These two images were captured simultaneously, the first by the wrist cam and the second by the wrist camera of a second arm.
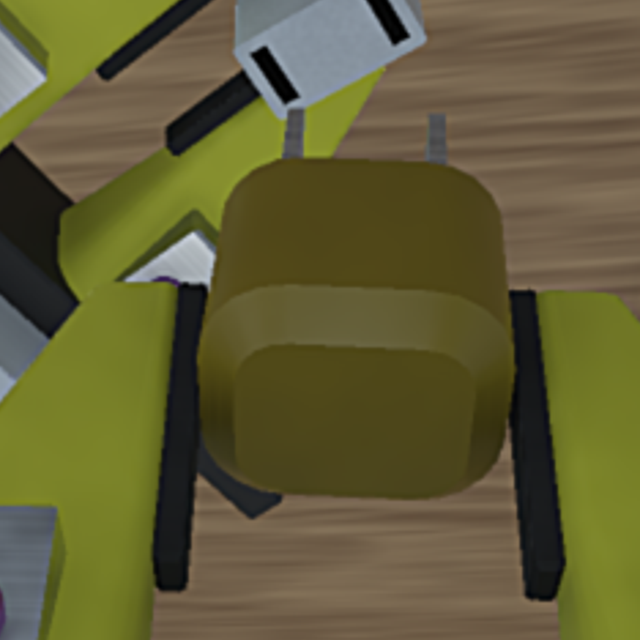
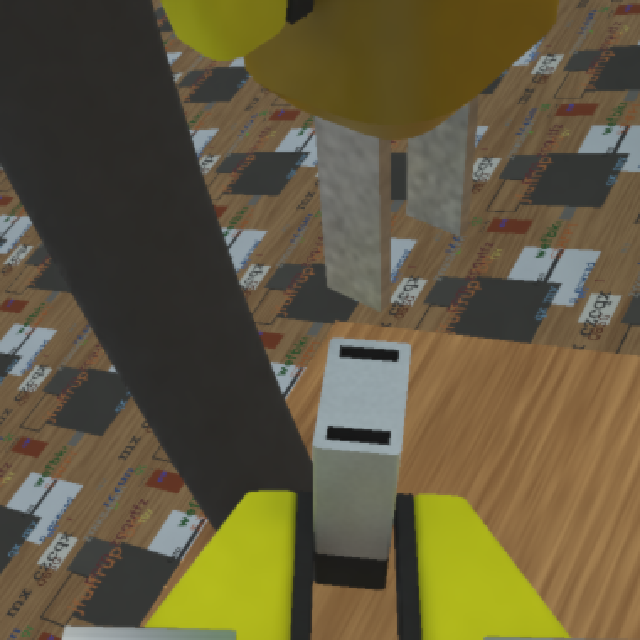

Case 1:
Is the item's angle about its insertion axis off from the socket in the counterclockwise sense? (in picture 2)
No.
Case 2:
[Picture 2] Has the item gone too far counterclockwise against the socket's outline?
No
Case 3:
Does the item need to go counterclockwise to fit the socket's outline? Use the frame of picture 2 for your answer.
Yes
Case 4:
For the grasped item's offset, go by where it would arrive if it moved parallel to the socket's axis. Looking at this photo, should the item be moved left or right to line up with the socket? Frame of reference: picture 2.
It should be moved left.
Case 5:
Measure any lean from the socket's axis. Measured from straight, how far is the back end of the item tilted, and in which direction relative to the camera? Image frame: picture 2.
2.1°, toward the camera
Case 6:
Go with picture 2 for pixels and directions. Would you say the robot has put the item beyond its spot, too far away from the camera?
Yes
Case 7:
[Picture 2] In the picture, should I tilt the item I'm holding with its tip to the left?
Yes
